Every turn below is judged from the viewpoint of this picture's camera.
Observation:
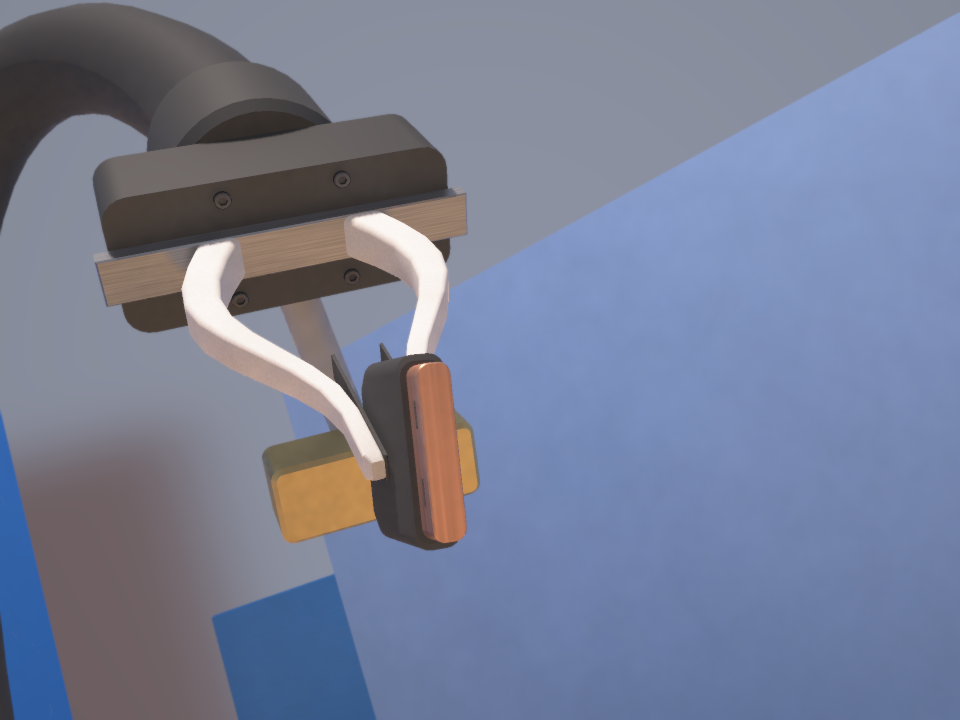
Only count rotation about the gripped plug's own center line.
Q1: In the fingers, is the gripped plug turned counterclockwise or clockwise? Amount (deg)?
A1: 8° clockwise
